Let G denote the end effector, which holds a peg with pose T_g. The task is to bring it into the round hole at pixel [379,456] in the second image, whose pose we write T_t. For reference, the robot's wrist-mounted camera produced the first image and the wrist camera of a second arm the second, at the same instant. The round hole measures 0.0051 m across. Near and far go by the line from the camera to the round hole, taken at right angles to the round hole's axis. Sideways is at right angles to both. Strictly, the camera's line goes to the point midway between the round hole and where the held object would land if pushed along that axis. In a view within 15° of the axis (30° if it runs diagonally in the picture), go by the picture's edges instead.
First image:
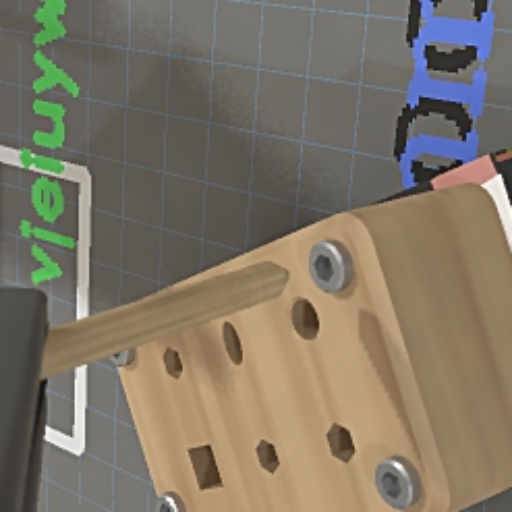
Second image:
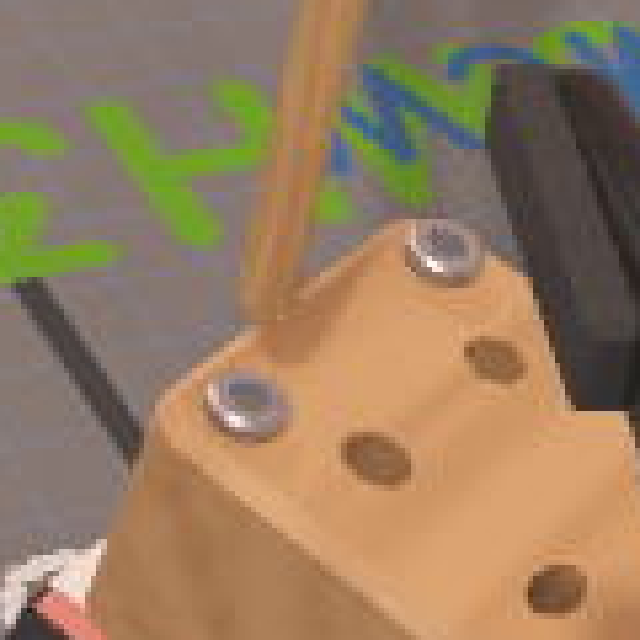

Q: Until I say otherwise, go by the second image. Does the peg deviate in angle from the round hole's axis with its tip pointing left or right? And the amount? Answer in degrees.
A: Right, 7°
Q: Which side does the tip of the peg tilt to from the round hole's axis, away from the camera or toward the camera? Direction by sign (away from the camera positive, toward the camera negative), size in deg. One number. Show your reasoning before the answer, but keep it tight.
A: Tip at (259, 321)
20 mm back along its center line: (314, 82)
If it were straight, that would be at (343, 110)
The difference has a component of 18.0 px away from the camera
At about 9.28 px/mm, that's 18.0 / 9.28 = 1.9 mm
Its rear end leans asin(1.9 / 20) = 5° that way, so its tip points toward the camera
Final answer: -5
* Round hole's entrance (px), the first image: (302, 320)
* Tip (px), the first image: (284, 274)
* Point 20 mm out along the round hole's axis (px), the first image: (167, 361)
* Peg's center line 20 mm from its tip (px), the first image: (153, 318)
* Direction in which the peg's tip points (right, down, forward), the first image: [0.70, -0.26, 0.67]
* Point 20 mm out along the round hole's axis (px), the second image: (468, 256)
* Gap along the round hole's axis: 8.5 mm
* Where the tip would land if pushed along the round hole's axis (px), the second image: (226, 404)
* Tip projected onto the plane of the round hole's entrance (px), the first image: (341, 259)
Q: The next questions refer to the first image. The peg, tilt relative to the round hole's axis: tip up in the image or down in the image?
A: Up
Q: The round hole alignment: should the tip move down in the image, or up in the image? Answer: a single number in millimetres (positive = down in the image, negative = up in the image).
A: +5.6
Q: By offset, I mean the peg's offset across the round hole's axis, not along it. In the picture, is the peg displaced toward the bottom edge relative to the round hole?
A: No
